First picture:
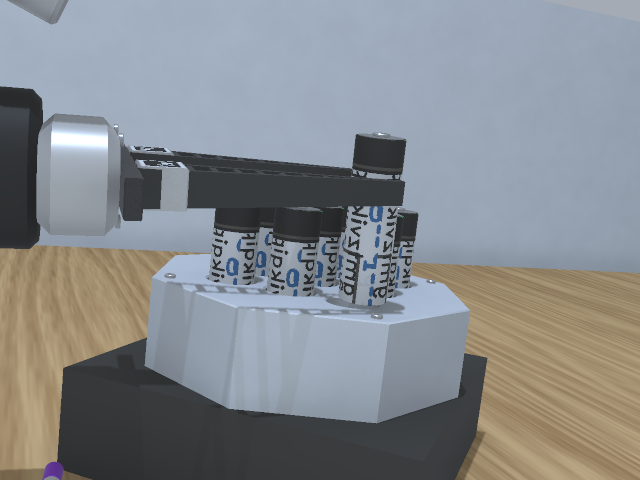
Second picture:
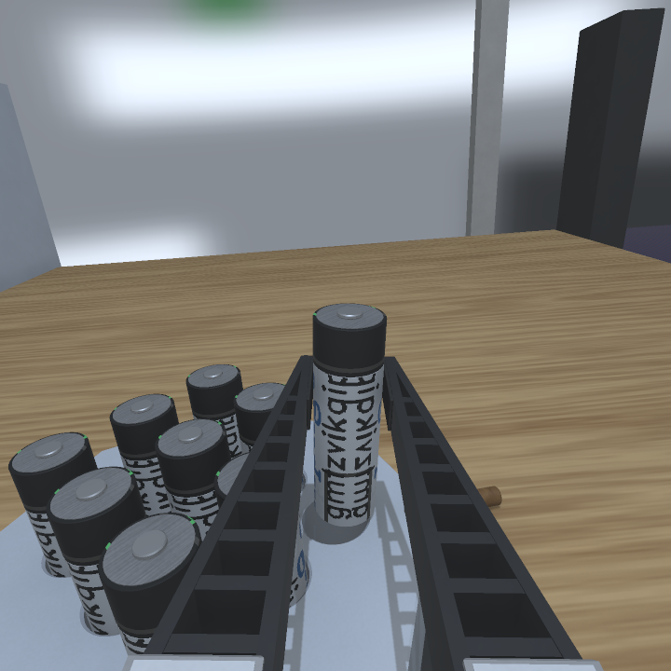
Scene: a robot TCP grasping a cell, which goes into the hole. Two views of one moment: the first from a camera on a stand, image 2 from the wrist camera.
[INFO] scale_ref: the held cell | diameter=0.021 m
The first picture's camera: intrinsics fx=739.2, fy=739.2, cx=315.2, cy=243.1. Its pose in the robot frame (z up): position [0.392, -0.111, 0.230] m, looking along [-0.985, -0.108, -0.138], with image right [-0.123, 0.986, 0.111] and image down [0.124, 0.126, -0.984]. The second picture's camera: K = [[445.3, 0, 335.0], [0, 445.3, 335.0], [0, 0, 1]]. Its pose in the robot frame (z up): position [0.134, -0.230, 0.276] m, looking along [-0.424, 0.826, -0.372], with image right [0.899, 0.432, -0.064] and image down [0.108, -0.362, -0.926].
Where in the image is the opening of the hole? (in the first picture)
(352, 302)
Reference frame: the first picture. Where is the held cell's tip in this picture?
(362, 298)
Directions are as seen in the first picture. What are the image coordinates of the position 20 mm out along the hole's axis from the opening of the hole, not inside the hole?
(357, 257)
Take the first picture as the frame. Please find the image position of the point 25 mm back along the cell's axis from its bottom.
(368, 242)
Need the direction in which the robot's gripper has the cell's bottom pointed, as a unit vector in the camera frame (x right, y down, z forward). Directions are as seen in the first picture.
[-0.10, 0.97, 0.22]
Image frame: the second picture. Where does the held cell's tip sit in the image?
(344, 503)
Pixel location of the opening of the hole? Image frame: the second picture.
(334, 515)
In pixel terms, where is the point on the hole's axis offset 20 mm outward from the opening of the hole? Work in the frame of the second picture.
(330, 468)
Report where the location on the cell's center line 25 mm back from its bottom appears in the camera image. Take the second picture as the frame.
(346, 444)
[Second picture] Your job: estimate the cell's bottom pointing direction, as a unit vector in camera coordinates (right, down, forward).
[-0.01, 0.91, 0.41]
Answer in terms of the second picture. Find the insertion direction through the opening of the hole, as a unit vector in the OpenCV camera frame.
[0.06, 0.93, 0.37]
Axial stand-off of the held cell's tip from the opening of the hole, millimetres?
2 mm
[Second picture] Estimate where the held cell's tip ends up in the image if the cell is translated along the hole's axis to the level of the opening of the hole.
(345, 508)
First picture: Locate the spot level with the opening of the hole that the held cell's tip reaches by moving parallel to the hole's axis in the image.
(361, 304)
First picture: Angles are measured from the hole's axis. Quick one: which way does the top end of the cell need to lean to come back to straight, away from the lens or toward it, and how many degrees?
Away from the lens, 5°
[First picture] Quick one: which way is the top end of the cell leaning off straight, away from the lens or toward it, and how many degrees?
Toward the lens, 5°
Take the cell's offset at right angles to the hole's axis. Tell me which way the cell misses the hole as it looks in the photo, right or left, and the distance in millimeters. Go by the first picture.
Right, 4 millimeters
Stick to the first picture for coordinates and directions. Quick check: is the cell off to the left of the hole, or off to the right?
It's off to the right.
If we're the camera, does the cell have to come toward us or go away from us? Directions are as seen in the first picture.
away from us
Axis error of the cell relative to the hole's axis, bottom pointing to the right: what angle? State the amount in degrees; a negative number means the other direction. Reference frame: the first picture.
0
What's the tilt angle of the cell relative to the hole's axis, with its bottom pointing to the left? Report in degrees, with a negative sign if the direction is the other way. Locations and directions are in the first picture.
0
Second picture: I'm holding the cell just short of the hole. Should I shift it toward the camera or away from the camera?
I should shift it toward the camera.
